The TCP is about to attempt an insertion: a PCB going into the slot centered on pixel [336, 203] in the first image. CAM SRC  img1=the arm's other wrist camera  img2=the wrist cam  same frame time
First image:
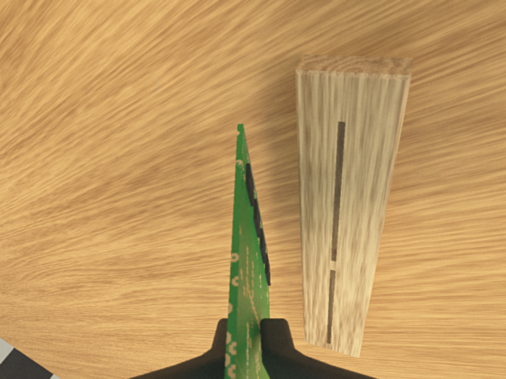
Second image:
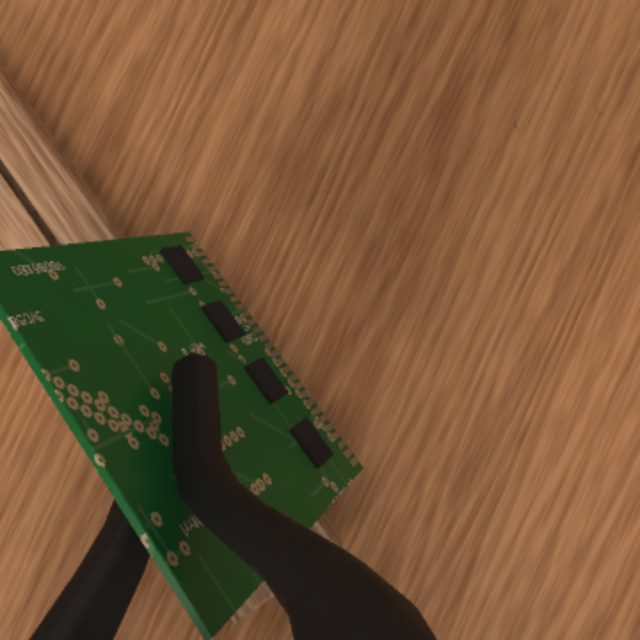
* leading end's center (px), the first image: [255, 197]
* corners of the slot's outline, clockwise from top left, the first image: [337, 123], [345, 123], [336, 260], [330, 259]
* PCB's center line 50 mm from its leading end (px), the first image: [256, 351]
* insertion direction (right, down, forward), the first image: [0.35, -0.65, 0.68]
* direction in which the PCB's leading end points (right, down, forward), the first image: [0.00, -0.71, 0.70]
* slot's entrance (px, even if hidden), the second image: [170, 409]
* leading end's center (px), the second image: [270, 346]
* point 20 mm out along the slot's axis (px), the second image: [152, 420]
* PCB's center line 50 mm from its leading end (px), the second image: [149, 401]
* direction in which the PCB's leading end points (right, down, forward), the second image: [0.47, -0.05, 0.88]
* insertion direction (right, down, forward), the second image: [0.16, 0.10, 0.98]
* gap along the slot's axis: 5.7 mm
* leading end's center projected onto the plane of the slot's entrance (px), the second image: [271, 345]
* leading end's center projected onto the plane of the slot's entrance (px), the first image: [260, 186]

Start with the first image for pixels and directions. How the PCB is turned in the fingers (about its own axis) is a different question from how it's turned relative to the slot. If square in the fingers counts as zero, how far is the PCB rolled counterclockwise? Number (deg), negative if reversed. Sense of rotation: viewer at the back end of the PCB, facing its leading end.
8

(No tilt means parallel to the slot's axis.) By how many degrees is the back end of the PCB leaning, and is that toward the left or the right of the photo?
21°, toward the right.

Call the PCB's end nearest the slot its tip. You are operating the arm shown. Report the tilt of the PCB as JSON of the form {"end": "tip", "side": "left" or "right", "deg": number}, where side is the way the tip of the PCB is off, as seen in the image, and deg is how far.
{"end": "tip", "side": "left", "deg": 21}

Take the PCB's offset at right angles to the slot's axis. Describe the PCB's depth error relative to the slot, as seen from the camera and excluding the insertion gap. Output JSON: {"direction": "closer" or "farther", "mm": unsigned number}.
{"direction": "farther", "mm": 6.2}

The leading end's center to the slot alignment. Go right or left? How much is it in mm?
right, 25.3 mm

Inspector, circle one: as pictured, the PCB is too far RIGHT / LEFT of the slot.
Left

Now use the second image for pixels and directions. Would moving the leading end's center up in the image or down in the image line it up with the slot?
down

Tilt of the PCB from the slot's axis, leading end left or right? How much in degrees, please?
right, 19°

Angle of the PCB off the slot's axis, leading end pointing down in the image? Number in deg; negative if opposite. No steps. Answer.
-8

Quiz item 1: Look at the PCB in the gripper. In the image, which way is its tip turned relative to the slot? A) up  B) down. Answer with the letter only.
A
